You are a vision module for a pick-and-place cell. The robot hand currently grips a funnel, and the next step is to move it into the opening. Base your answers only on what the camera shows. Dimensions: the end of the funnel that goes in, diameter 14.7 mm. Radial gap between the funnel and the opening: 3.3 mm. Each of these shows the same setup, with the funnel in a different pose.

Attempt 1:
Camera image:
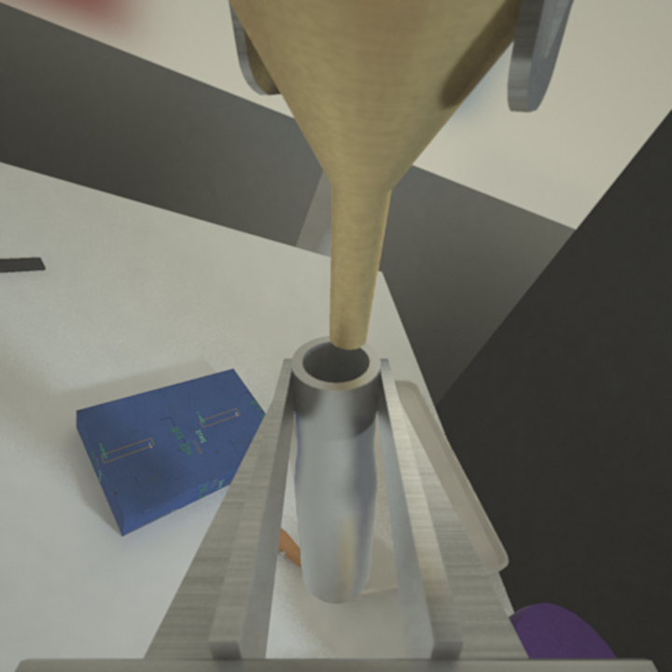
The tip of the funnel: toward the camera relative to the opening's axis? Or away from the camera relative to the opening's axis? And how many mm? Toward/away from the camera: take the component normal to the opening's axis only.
away, 4.2 mm
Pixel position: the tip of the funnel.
(347, 337)
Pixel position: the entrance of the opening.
(335, 360)
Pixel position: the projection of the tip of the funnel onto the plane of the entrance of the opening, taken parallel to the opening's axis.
(347, 352)

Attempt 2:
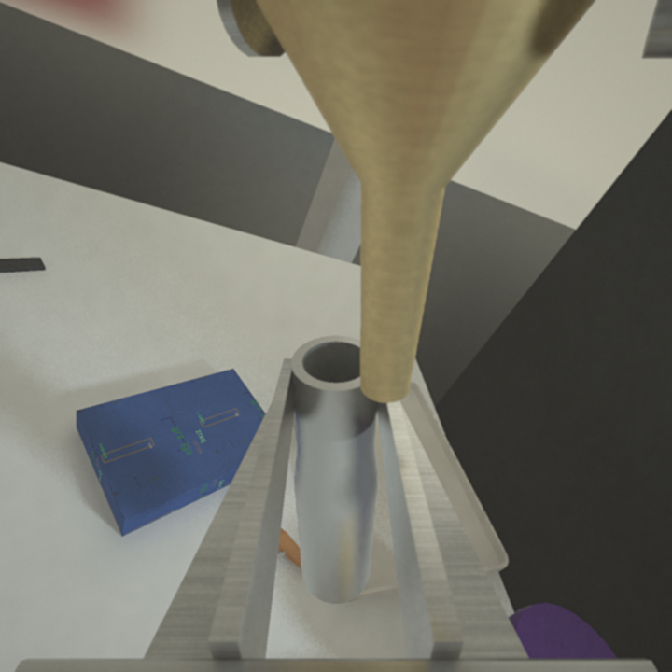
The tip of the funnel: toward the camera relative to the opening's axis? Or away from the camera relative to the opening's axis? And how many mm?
toward, 26.8 mm
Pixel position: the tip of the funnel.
(384, 385)
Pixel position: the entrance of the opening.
(335, 360)
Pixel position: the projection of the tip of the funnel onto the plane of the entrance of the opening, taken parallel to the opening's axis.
(381, 426)

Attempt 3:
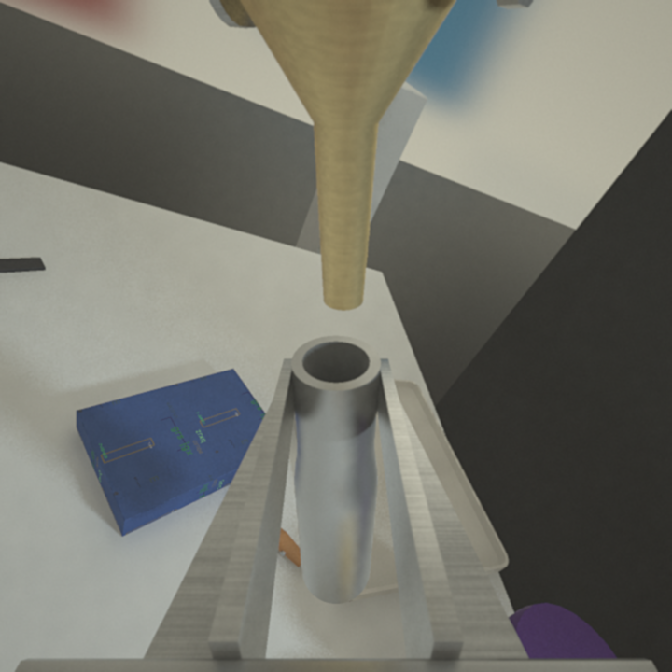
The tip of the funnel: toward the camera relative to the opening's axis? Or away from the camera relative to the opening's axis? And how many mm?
away, 3.5 mm
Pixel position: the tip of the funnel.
(343, 299)
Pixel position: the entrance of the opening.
(335, 360)
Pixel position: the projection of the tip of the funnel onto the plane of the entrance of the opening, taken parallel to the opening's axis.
(342, 354)

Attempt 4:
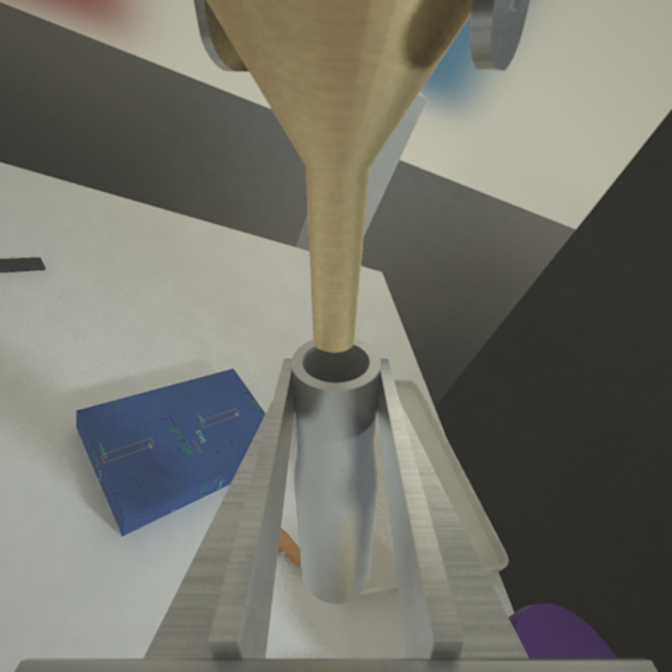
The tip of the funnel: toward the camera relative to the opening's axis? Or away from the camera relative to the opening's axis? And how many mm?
toward, 5.7 mm
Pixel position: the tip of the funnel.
(333, 341)
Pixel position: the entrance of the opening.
(335, 360)
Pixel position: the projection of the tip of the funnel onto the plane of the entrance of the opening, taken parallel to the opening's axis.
(333, 372)

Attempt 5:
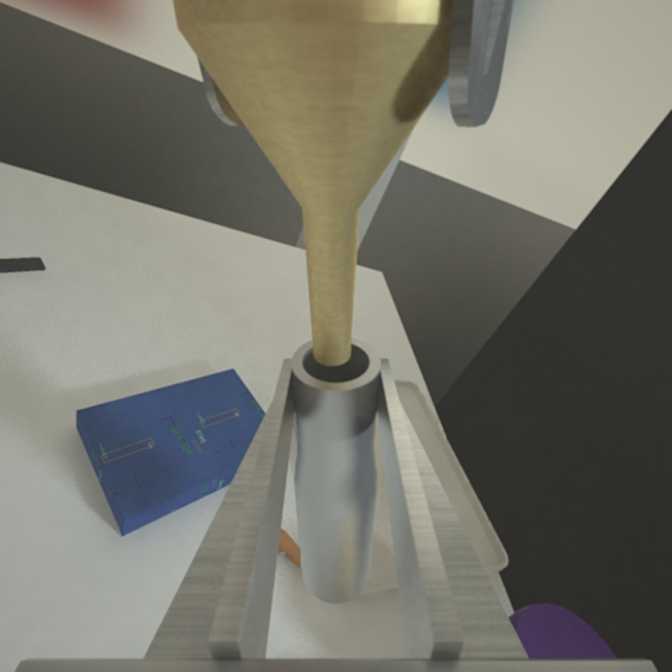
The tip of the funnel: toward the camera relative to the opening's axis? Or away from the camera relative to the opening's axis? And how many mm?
away, 2.2 mm
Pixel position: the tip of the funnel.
(331, 354)
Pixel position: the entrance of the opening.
(335, 360)
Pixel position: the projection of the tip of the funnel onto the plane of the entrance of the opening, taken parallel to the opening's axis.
(331, 356)

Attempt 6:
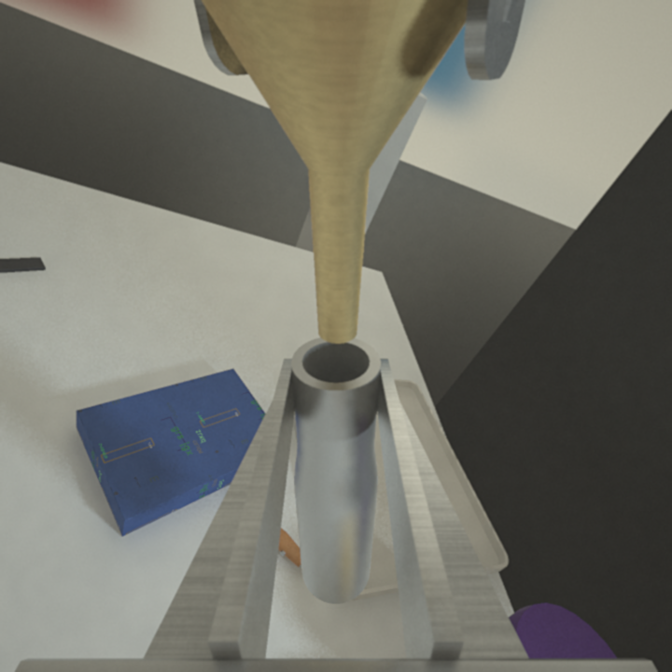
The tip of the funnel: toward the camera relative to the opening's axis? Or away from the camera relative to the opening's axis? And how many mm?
away, 0.8 mm
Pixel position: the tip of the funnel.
(337, 332)
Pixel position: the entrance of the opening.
(335, 360)
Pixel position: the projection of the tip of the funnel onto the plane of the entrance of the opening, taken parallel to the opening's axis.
(337, 359)
